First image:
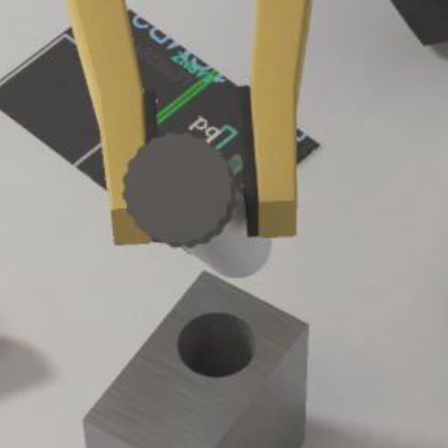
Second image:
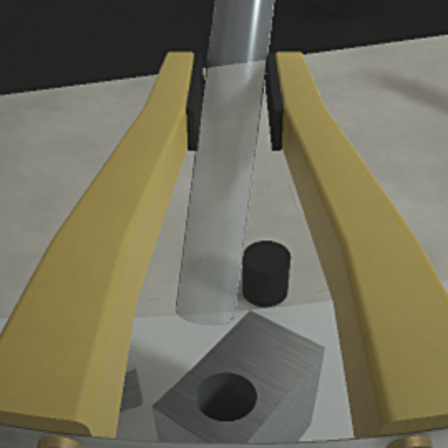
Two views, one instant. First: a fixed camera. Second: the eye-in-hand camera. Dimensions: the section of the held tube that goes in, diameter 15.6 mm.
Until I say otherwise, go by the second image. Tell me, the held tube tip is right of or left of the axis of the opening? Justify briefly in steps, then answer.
Tip at (204, 316), opening at (226, 396)
Gap along the axis ≈ 39.3 mm
Pushed straight in, it lands at (208, 395)
Its miss has a component of 17.4 px left
Scale that way ≈ 3.26 px/mm
Offset = 17.4 / 3.26 = 5.3 mm
Answer: left
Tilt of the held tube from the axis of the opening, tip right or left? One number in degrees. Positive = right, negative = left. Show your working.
Tip at (204, 316)
50 mm back along its center line: (228, 130)
If it were straight, that would be at (197, 161)
The difference has a component of 32.5 px right
At about 4.25 px/mm, that's 32.5 / 4.25 = 7.6 mm
Its rear end leans asin(7.6 / 50) = 9° that way, so its tip points left
Answer: -9
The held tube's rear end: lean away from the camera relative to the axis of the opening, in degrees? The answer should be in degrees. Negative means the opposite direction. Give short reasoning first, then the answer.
If it were straight, the held tube would be seen about 41° from end-on
It's seen about 72° from end-on
Its rear end leans 72 - 41 = 31° away from the camera, so its tip points towards the camera
Answer: 31
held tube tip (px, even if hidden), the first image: (237, 244)
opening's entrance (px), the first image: (216, 344)
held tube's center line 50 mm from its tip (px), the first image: (211, 220)
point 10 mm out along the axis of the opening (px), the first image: (216, 320)
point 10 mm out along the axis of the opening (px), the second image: (225, 379)
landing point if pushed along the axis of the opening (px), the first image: (238, 344)
